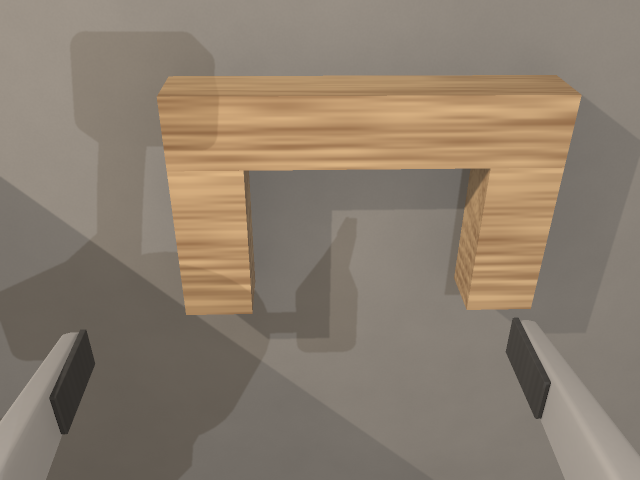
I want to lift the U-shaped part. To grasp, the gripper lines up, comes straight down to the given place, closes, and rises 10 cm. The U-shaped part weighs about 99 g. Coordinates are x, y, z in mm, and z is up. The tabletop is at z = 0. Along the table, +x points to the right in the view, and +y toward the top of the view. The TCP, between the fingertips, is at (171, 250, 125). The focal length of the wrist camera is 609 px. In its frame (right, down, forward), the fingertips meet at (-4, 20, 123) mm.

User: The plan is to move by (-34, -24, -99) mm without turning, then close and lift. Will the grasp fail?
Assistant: Yes

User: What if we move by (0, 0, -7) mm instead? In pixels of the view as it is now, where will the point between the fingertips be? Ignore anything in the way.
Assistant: (301, 318)

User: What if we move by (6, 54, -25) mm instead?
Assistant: (324, 33)

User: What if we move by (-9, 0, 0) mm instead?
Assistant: (255, 341)

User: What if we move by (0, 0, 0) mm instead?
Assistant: (302, 338)

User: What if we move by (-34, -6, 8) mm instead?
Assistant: (125, 395)

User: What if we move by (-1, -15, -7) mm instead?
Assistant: (297, 373)

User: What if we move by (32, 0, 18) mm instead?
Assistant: (483, 402)

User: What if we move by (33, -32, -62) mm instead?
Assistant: (403, 285)
